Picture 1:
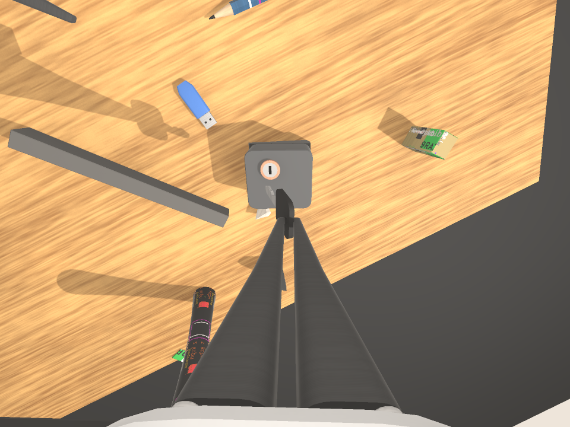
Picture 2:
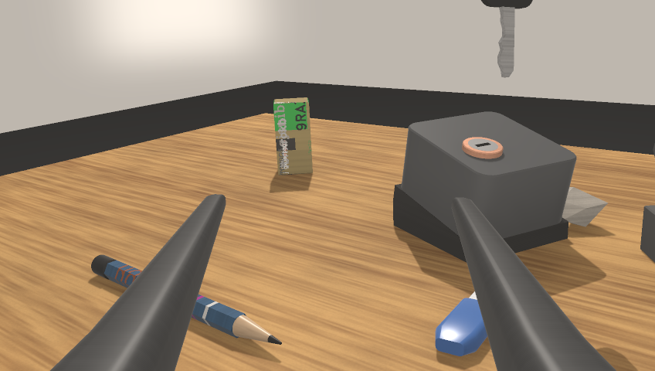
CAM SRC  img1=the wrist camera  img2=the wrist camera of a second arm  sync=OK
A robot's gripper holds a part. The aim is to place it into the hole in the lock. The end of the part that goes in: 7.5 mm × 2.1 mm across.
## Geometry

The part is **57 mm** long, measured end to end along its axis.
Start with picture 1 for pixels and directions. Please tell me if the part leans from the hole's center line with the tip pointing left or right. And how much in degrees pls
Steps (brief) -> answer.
Tip at (266, 186)
50 mm back along its center line: (287, 218)
If it were straight, that would be at (259, 213)
The difference has a component of 29.1 px right
At about 1.59 px/mm, that's 29.1 / 1.59 = 18.3 mm
Its back end leans asin(18.3 / 50) = 21° that way, so its tip points left
Answer: 21° left
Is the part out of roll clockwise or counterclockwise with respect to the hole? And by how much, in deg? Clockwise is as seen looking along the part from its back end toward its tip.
1° clockwise
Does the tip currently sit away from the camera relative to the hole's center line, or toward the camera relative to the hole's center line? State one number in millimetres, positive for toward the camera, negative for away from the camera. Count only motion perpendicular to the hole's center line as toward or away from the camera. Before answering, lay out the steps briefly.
Picture 1: tip at (266, 186), hole at (270, 170)
Picture 2: tip at (505, 77), hole at (482, 144)
Let g be the gap along the axis, d the offset away from picture 1's camera, and s the offset to the right in picture 1
s ≈ 0.9 mm
In picture 1 it looks 13.5 mm out along the axis: 0.27 g + 0.96 d - 0.01 s = 13.5
In picture 2 it looks 30.1 mm out along the axis: 0.92 g + 0.17 d + 0.35 s = 30.1
Solving: g = 31.4 mm, d = 5.2 mm
Answer: -5.2
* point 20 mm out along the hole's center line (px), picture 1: (268, 176)
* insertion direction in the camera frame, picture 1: [0.02, -0.43, 0.90]
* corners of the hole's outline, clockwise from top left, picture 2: (474, 144), (487, 142), (491, 144), (477, 147)
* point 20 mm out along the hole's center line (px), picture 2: (490, 102)
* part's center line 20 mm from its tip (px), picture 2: (506, 30)
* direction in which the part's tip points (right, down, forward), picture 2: [0.01, 0.99, 0.11]
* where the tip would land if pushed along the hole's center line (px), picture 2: (492, 143)
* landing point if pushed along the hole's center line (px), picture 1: (269, 175)
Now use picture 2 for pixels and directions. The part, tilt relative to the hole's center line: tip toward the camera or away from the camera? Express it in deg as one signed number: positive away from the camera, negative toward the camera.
-19
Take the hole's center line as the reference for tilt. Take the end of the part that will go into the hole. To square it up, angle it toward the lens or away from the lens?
Away from the lens
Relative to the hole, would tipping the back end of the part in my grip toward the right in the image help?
Yes
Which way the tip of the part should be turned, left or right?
It should be turned to the left.
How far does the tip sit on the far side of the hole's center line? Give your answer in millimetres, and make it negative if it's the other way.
3.0
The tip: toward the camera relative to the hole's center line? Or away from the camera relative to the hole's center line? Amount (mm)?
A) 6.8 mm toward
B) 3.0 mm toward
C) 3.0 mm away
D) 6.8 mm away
C
